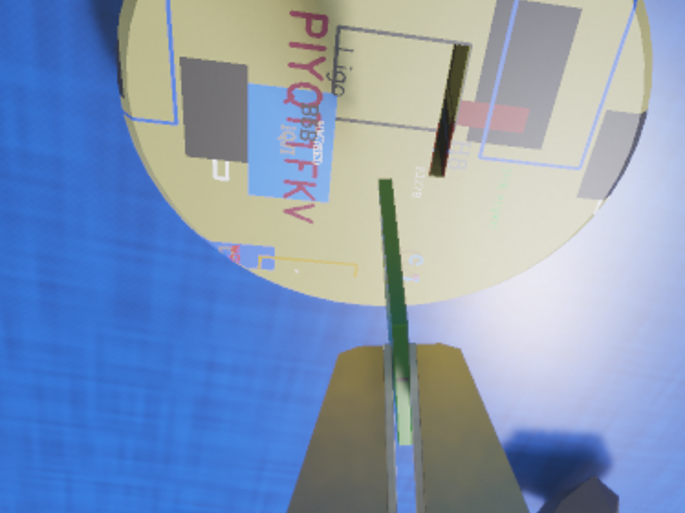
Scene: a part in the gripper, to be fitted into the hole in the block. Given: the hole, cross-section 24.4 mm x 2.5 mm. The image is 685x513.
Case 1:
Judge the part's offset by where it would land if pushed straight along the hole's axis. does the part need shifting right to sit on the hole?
yes
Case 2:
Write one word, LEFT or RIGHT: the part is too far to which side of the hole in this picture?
LEFT
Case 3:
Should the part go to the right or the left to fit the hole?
It should go to the right.
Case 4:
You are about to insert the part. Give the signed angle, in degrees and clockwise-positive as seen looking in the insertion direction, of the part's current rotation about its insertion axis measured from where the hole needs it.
-9°
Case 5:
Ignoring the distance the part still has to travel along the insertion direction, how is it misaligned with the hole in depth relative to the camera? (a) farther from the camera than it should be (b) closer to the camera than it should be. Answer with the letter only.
a
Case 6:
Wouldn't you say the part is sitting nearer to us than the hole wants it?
No
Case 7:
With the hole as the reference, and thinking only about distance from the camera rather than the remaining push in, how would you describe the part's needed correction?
Closer to the camera
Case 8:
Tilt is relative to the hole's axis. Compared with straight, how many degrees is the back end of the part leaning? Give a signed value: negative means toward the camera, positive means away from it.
-2°
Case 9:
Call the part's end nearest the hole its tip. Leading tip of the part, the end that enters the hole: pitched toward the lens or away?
Away
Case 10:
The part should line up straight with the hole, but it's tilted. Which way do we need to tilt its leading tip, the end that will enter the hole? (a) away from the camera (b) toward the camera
b
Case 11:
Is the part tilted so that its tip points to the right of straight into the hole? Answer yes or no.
no
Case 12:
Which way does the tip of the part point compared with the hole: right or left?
Left
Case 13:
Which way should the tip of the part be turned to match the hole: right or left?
Right
